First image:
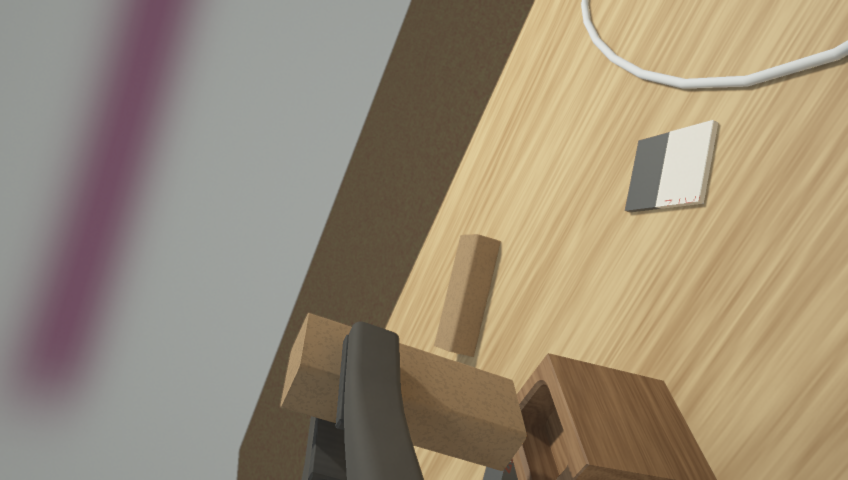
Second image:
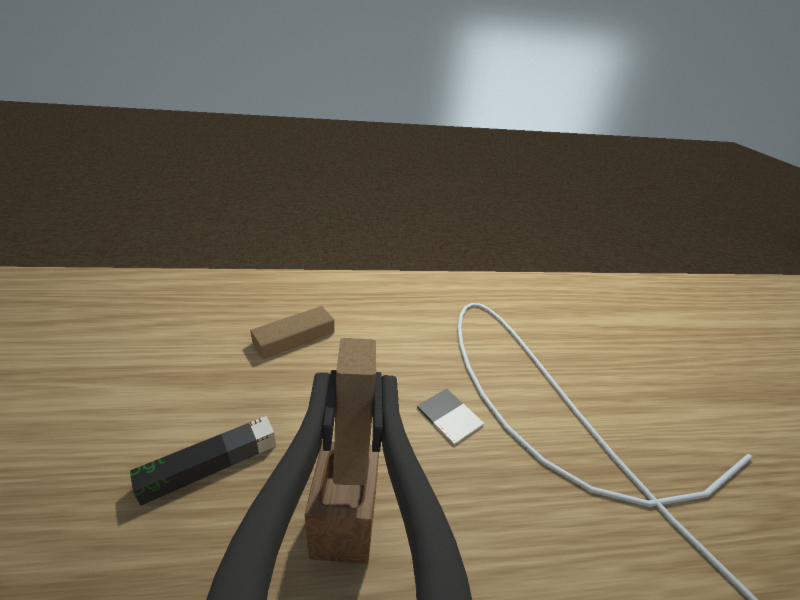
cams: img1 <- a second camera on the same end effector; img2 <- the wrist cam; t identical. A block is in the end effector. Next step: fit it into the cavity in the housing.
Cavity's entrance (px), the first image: [538, 436]
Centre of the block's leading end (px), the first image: [507, 423]
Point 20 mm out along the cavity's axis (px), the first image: [465, 422]
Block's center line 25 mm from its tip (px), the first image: [410, 393]
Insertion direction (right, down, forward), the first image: [0.90, 0.26, 0.34]
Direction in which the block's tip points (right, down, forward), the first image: [0.91, 0.34, 0.25]
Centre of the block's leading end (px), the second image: [350, 463]
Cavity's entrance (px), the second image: [344, 477]
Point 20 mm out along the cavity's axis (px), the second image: [344, 447]
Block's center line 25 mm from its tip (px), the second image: [353, 416]
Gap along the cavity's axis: 10.2 mm
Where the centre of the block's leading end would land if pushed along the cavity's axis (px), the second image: [350, 477]
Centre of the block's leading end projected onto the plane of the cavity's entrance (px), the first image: [543, 430]

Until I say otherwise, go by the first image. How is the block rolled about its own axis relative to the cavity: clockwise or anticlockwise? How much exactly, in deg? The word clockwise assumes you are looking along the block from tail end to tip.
5° anticlockwise

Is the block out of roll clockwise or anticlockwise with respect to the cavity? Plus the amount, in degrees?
5° anticlockwise

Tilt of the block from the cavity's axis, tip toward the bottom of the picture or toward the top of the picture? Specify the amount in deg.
6° down

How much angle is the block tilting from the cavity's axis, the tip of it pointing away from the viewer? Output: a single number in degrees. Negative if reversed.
-4

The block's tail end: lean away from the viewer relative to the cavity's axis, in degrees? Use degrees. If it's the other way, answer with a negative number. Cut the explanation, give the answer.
4

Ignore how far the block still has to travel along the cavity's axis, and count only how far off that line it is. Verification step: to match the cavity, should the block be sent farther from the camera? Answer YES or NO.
YES

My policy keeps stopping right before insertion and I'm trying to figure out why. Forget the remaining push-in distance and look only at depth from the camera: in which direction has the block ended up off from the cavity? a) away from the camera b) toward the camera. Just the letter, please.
b
